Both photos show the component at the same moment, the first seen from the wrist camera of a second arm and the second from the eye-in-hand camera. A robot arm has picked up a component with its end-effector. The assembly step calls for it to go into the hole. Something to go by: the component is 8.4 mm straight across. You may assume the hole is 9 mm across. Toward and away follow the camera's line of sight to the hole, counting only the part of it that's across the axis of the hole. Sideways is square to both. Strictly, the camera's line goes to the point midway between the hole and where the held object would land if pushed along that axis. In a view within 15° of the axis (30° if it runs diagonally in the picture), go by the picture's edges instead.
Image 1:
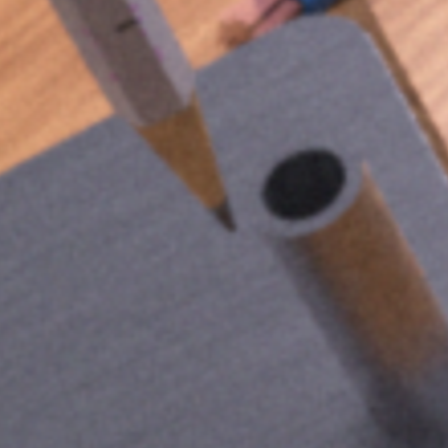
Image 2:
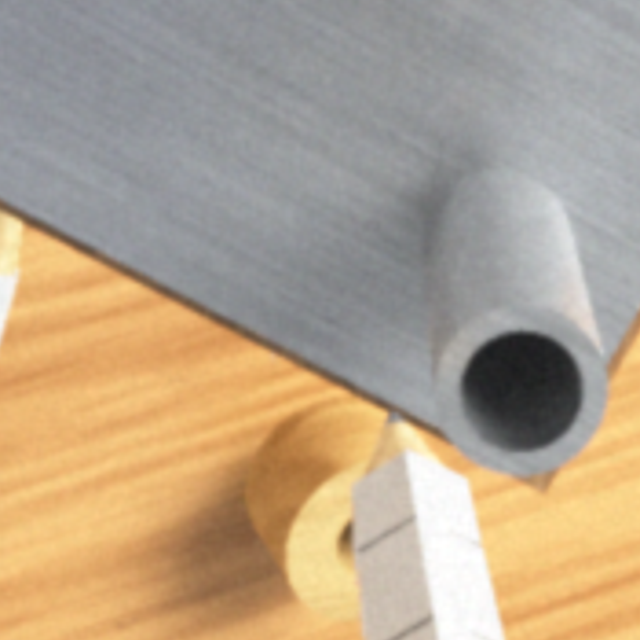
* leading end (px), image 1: (232, 229)
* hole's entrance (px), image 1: (303, 184)
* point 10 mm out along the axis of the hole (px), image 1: (267, 121)
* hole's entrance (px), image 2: (521, 392)
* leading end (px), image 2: (392, 418)
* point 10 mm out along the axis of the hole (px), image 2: (529, 440)
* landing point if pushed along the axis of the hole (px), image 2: (392, 398)
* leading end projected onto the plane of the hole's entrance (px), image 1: (247, 254)
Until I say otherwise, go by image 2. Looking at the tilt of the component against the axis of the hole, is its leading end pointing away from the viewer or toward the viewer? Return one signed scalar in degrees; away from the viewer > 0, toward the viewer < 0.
1.3
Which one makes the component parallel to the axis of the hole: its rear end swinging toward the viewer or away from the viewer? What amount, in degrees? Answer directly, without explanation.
away, 1.3 degrees
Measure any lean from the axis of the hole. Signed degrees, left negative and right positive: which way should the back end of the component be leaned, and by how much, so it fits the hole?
-2.5°
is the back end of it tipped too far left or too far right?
right
